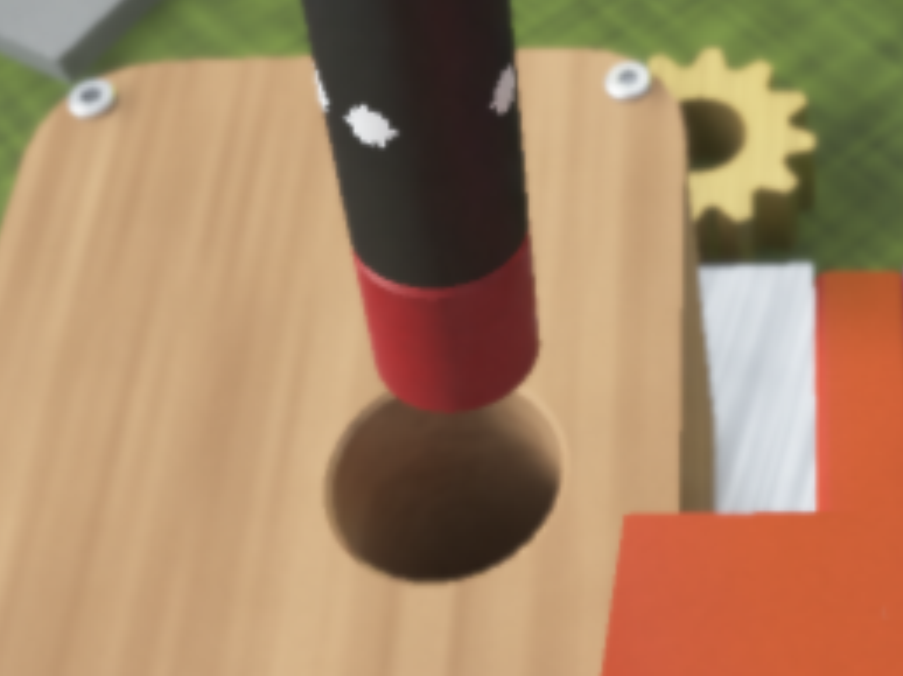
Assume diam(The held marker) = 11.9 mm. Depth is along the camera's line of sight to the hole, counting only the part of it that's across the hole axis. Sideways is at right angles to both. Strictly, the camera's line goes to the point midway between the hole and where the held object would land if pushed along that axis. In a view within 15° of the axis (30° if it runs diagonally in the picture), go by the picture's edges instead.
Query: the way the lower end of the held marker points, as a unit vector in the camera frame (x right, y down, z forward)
[-0.06, 0.68, 0.73]
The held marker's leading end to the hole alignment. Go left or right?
left
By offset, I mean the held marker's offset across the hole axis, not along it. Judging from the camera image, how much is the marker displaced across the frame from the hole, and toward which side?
4 mm toward the right
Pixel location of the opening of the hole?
[446, 473]
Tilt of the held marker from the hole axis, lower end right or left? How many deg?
left, 7°
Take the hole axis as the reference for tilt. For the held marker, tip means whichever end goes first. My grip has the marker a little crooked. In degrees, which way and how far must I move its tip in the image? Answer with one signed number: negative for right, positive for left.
-7°
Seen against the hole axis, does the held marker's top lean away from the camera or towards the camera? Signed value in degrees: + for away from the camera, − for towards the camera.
4
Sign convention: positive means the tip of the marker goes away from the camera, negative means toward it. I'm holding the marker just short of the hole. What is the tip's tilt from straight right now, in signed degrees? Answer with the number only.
-4
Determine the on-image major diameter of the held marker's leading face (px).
138 px
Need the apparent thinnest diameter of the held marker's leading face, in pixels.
104 px
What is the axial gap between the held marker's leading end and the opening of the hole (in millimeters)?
21 mm
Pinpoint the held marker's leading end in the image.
[458, 355]
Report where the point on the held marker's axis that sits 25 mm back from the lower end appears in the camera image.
[422, 104]
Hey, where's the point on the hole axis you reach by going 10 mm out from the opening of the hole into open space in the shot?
[422, 413]
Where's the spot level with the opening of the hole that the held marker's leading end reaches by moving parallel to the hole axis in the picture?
[503, 488]
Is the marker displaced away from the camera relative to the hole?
No
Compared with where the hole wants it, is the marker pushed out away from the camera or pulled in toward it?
Pulled in
